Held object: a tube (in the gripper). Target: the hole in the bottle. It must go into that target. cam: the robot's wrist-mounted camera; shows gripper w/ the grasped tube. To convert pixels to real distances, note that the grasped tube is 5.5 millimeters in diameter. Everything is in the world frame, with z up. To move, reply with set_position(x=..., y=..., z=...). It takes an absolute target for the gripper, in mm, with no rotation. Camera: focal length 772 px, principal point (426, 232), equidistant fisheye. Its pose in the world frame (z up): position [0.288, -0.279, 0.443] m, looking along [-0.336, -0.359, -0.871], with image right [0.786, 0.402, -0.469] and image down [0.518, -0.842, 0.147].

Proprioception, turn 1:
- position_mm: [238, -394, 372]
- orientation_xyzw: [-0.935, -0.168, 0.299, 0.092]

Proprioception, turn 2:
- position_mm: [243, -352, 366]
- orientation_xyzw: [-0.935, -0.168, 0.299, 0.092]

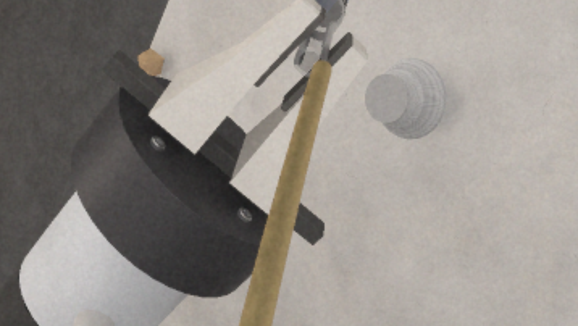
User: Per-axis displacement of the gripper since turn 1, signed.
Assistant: [5, 42, -6]
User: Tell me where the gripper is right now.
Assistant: [243, -352, 366]
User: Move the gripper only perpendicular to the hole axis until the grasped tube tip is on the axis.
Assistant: set_position(x=240, y=-354, z=368)
